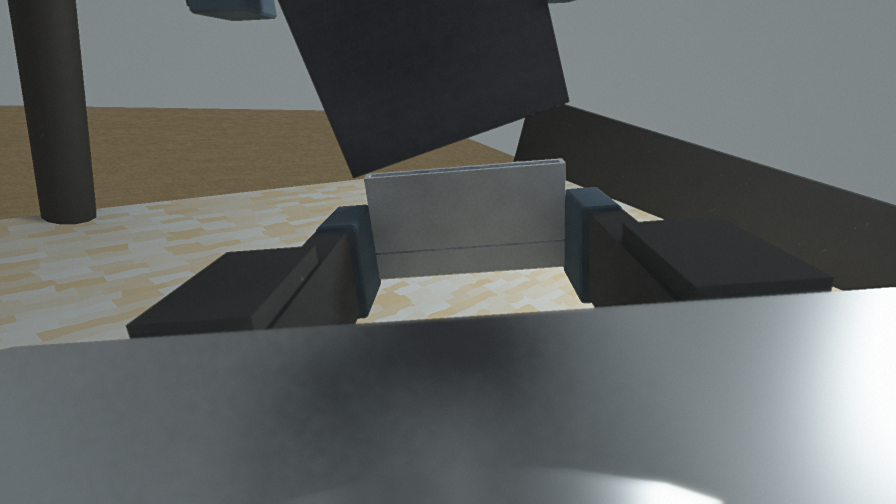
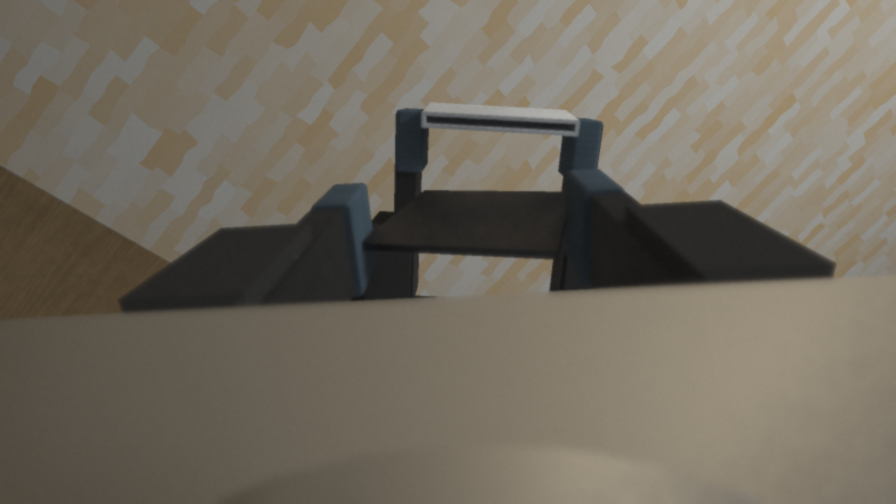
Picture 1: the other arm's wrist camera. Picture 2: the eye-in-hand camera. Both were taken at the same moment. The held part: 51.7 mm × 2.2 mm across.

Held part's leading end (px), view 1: (460, 139)
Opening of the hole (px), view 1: (463, 168)
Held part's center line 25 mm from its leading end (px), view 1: (423, 25)
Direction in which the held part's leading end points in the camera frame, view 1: [0.31, 0.86, 0.41]
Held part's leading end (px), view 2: (495, 193)
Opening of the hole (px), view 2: (500, 123)
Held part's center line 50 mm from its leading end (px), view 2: (456, 246)
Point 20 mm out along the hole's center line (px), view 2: (502, 133)
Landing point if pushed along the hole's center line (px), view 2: (494, 184)
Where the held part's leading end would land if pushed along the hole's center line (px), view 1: (464, 190)
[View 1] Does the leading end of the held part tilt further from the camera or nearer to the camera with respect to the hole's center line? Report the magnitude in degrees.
Further, 1°
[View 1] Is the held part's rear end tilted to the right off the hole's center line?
No
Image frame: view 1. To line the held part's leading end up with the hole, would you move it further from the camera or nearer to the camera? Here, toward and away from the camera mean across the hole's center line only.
Further
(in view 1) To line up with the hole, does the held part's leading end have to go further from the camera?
Yes
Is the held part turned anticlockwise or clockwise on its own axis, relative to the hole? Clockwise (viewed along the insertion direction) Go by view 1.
Anticlockwise
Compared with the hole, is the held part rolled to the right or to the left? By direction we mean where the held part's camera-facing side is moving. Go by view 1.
Right
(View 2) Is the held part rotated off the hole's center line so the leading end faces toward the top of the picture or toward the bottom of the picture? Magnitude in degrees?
Up, 1°
